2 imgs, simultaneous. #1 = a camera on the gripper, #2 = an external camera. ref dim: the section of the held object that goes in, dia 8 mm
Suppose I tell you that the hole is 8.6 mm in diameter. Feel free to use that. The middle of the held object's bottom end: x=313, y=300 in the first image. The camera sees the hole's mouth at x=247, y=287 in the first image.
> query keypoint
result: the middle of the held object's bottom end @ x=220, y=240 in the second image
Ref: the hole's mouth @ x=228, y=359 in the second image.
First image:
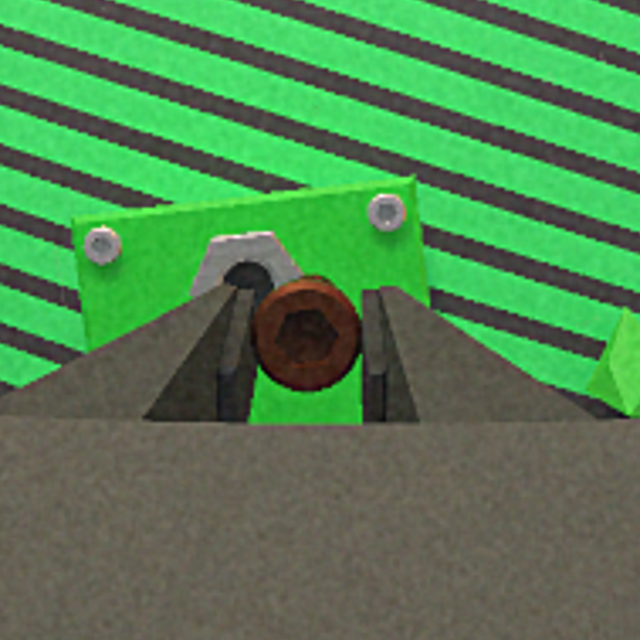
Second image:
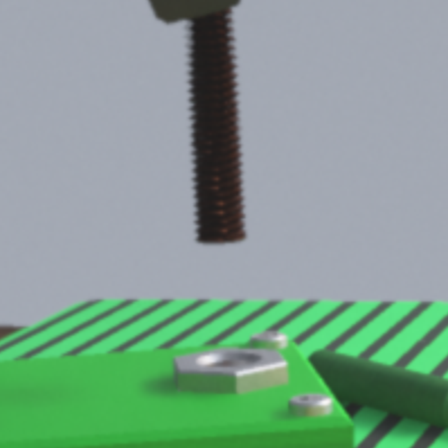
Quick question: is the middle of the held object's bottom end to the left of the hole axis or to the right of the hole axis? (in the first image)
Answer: right
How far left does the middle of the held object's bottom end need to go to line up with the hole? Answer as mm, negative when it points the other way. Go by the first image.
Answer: +11
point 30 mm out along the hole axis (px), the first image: x=231, y=306
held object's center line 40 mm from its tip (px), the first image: x=306, y=335
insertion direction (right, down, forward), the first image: [-0.01, 0.03, 1.00]
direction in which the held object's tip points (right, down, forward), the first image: [-0.01, 0.04, 1.00]
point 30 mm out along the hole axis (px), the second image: x=219, y=168
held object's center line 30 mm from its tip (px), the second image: x=210, y=34
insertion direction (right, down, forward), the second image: [0.06, 0.95, 0.30]
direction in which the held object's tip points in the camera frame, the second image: [0.06, 0.95, 0.30]
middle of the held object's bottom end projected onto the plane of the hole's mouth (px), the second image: x=227, y=375
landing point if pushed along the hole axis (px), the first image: x=315, y=288
